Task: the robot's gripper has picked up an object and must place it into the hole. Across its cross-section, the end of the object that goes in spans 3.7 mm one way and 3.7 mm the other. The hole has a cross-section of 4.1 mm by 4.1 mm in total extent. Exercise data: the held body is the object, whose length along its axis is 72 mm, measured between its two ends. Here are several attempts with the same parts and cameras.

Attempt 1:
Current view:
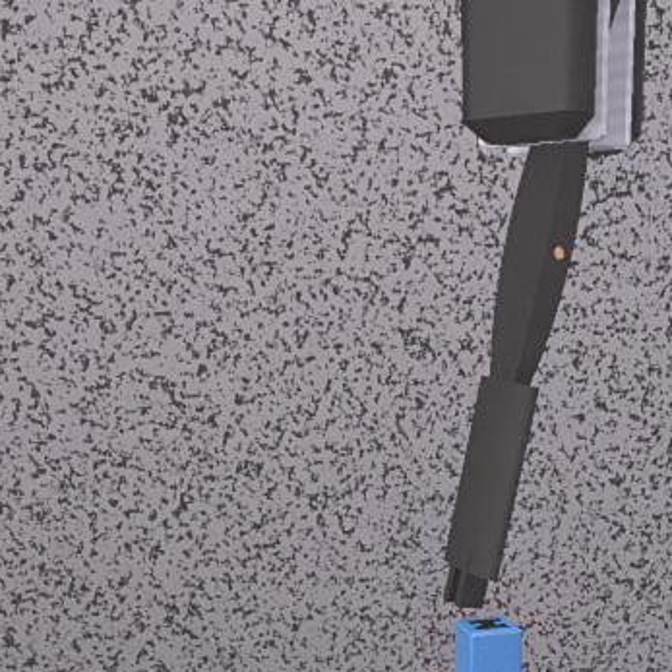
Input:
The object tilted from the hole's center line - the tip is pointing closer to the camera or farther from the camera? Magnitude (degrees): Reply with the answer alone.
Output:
Closer, 2.6 degrees

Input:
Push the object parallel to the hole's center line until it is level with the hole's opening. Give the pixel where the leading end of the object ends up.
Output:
(462, 619)

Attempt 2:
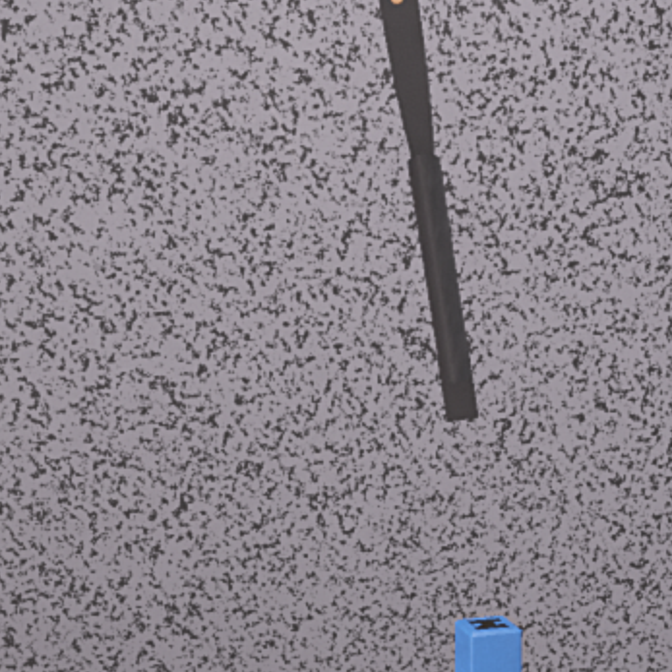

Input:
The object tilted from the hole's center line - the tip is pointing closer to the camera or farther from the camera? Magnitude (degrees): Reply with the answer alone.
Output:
Farther, 0.3 degrees

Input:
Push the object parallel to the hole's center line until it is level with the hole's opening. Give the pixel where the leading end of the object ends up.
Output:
(464, 626)

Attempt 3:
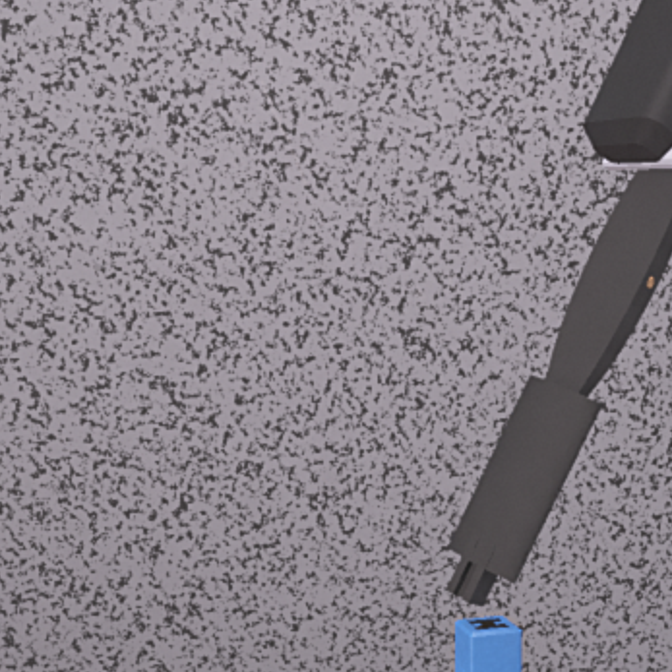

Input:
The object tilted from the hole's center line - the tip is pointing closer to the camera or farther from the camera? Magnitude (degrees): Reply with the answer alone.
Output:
Closer, 8.6 degrees

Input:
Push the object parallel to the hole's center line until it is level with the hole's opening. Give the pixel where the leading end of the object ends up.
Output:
(464, 626)

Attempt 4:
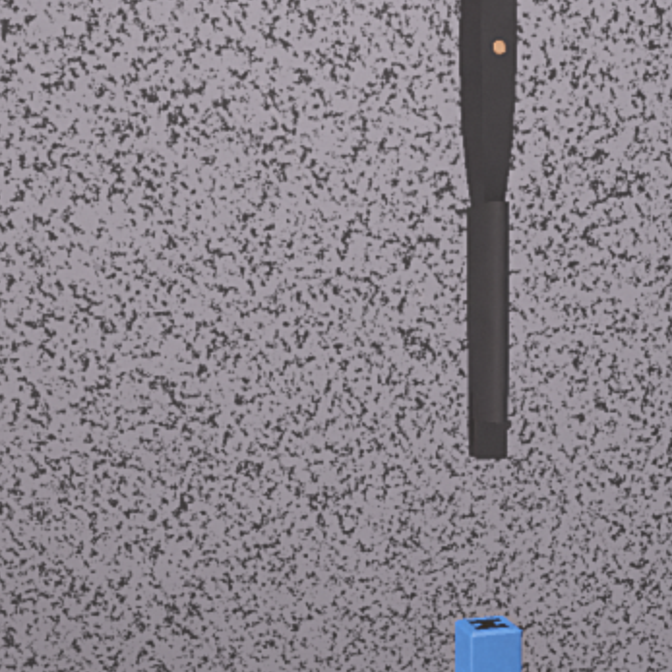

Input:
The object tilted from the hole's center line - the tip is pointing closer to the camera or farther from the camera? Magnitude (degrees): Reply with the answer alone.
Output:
0.0 degrees

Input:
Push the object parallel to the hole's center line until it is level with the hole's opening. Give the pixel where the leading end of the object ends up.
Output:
(487, 623)

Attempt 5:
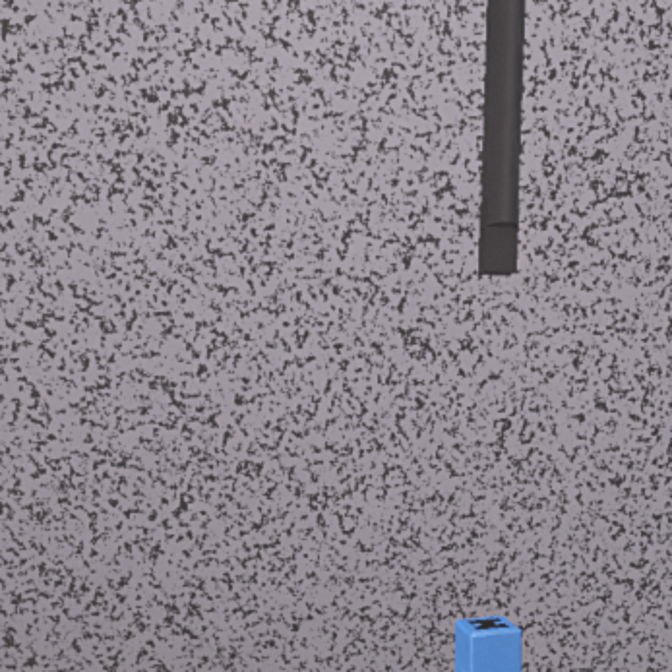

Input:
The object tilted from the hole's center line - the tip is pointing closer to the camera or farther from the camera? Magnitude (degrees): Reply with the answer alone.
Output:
Closer, 5.3 degrees

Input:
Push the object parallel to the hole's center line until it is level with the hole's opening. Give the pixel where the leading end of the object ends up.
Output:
(496, 630)

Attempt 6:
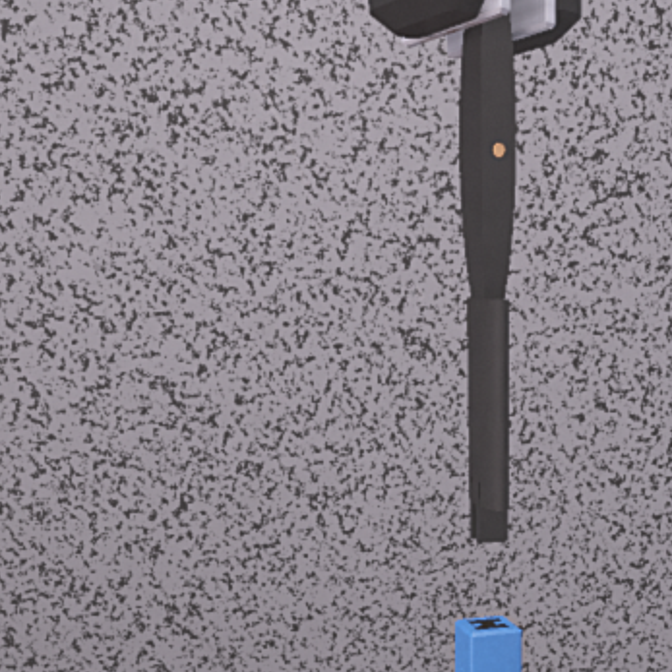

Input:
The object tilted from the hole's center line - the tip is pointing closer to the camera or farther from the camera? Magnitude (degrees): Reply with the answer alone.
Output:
Farther, 1.8 degrees

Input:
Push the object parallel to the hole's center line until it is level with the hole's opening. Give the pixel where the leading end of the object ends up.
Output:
(488, 624)
